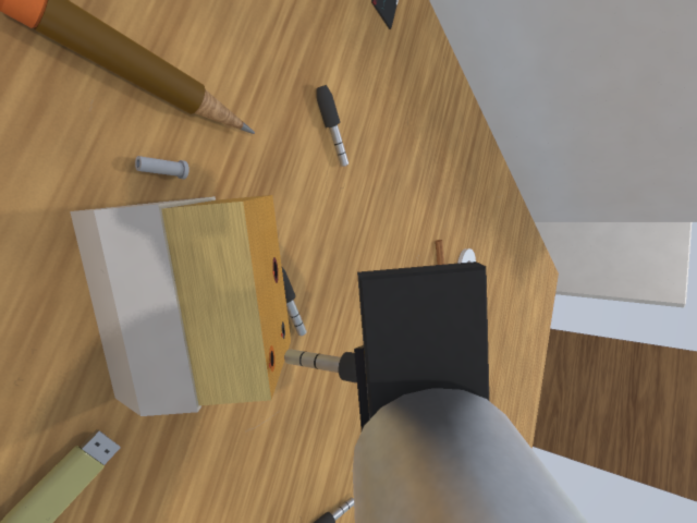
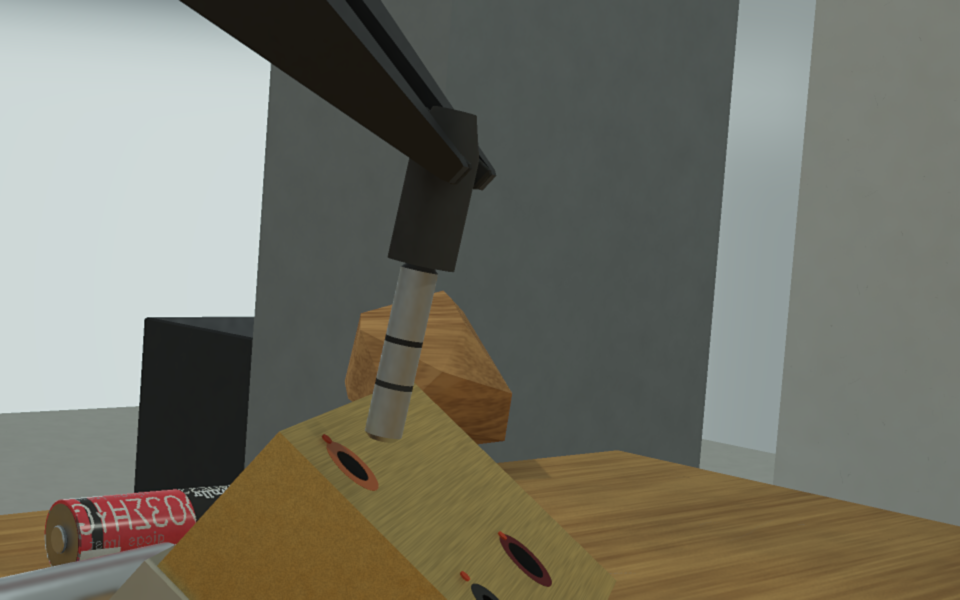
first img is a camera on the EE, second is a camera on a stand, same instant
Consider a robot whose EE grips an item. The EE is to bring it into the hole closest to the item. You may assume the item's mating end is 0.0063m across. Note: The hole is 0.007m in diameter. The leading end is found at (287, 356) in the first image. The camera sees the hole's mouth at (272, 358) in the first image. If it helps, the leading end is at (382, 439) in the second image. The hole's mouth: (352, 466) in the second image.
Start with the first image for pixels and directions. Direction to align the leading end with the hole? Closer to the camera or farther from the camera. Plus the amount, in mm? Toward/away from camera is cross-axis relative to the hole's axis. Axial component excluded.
0.4 mm closer
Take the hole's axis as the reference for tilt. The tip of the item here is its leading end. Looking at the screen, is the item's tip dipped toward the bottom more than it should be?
No
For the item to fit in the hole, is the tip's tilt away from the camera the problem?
Yes
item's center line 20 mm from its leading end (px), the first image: (325, 362)
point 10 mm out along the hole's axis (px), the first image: (294, 356)
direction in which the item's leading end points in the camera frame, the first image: [-0.85, -0.01, 0.53]
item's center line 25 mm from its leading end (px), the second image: (414, 293)
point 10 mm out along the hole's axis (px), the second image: (391, 423)
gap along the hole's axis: 6.8 mm
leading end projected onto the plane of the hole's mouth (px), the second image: (355, 468)
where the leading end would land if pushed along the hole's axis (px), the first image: (272, 357)
